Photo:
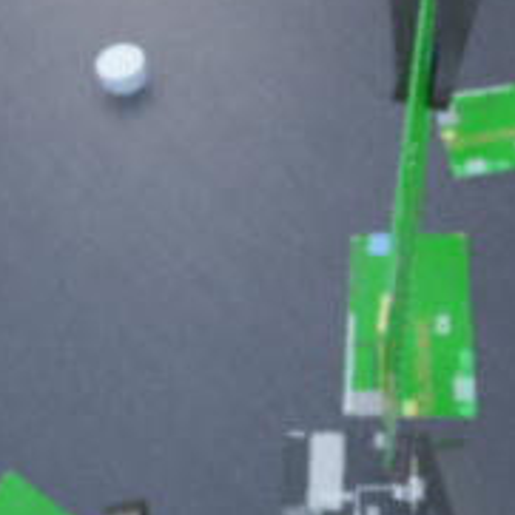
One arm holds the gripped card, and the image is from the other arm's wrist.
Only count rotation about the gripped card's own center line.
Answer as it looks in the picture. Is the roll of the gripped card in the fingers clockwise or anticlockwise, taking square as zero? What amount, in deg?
13° anticlockwise
